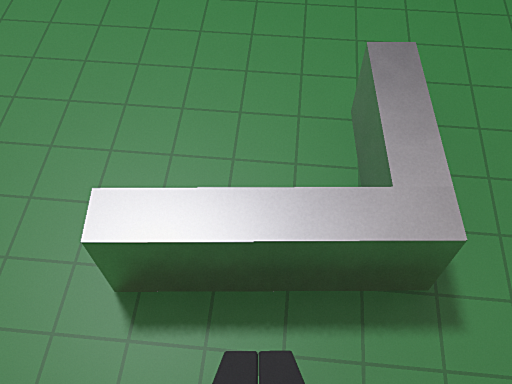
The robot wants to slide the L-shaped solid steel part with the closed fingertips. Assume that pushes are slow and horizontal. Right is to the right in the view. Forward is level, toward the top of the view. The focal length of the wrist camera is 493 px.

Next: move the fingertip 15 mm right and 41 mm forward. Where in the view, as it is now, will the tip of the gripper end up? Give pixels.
(307, 238)

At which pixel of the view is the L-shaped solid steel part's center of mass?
(320, 202)

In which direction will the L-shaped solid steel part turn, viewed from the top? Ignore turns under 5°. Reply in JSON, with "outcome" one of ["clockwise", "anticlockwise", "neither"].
{"outcome": "neither"}
